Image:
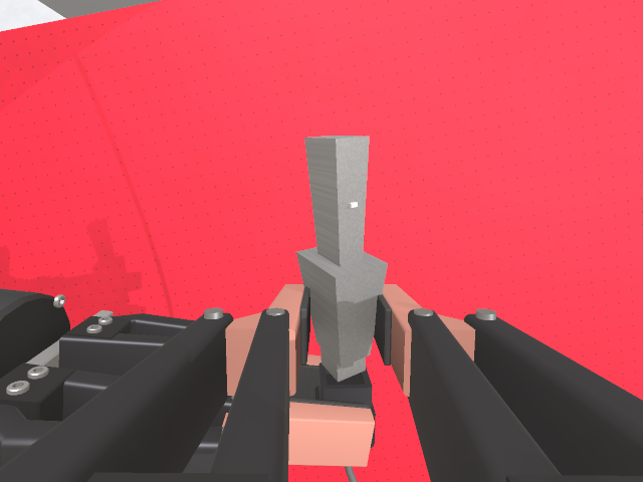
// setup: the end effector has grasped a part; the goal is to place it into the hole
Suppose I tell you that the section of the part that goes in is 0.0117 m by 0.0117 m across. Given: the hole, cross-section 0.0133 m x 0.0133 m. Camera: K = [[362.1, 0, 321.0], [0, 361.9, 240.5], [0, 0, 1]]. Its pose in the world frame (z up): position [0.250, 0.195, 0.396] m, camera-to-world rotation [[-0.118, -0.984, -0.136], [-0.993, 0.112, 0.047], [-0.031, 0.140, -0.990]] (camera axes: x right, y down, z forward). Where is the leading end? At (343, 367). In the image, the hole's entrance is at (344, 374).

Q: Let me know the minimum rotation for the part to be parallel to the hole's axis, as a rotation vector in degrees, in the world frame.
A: [1, 8, -3]

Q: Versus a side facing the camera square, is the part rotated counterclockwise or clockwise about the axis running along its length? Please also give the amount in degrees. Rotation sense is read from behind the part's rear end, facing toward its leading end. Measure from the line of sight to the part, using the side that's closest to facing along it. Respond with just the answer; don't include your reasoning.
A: counterclockwise, 30.8°

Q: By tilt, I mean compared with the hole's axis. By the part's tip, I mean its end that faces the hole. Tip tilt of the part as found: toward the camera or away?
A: As found, the tip is tilted 8.3° away from the camera.

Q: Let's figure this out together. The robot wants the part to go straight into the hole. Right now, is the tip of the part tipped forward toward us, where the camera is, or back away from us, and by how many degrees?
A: Back away from us, 8.3 degrees.

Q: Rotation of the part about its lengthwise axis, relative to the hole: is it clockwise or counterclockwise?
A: counterclockwise

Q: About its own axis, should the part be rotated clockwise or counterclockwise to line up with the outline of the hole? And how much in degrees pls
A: clockwise, 25.7°

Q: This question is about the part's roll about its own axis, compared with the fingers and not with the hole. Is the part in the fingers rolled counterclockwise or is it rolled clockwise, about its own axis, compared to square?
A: counterclockwise

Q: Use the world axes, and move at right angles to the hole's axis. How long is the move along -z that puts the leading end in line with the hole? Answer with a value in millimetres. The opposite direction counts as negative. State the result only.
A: 0

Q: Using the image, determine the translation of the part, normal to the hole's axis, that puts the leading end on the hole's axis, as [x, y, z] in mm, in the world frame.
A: [-0.1, -0.4, 0.1]

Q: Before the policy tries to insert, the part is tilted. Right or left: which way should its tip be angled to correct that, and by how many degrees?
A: Left, 2.5 degrees

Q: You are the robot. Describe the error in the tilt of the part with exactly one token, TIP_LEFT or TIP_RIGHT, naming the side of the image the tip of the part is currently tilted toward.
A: TIP_RIGHT

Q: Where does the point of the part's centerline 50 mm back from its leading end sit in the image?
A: (338, 238)

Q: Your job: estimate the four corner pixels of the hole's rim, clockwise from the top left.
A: (324, 365), (359, 364), (365, 384), (327, 385)

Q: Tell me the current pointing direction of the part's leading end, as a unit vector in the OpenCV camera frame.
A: [0.05, 0.95, 0.32]

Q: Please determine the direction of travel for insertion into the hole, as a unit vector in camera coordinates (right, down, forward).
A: [-0.01, 0.98, 0.18]

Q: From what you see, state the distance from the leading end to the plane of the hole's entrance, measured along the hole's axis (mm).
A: 3 mm

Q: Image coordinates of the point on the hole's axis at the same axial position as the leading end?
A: (344, 367)

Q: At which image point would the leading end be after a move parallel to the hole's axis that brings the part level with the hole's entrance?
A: (343, 374)

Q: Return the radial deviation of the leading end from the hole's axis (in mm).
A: 0 mm

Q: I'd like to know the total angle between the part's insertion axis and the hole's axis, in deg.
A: 8.6°
